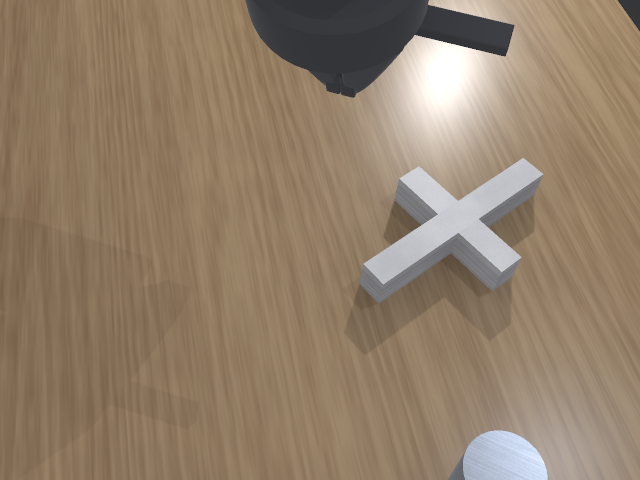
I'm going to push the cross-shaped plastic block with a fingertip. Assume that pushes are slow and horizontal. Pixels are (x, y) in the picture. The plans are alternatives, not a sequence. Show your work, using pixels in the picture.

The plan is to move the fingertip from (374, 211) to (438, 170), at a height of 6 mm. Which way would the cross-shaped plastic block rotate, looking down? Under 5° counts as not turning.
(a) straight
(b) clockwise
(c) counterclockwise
Center of mass: (454, 227)
Looking along the push, its line passes 43 mm left of the center of mass.
Pushing on the left turns it clockwise.
Answer: b

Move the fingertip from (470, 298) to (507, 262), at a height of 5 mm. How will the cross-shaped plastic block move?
Center of mass: (454, 227)
Looking along the push, its line passes 38 mm right of the center of mass.
Pushing on the right turns it counterclockwise.
Answer: It slides, and turns counterclockwise by about 20° (seen from above).

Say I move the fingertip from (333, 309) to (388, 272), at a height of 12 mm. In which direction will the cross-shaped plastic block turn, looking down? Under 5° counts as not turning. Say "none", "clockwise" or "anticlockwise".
Center of mass: (454, 227)
Looking along the push, its line passes 1 mm right of the center of mass.
That leaves almost no lever to turn it.
Answer: none

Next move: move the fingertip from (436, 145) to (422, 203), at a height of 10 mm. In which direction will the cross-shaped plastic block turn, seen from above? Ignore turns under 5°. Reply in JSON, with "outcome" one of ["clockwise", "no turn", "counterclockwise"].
Center of mass: (454, 227)
Looking along the push, its line passes 23 mm right of the center of mass.
Pushing on the right turns it counterclockwise.
Answer: {"outcome": "counterclockwise"}

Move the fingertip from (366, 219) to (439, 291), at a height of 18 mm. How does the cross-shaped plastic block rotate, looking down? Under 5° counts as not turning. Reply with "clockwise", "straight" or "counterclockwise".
Center of mass: (454, 227)
Looking along the push, its line passes 45 mm right of the center of mass.
Pushing on the right turns it counterclockwise.
Answer: counterclockwise
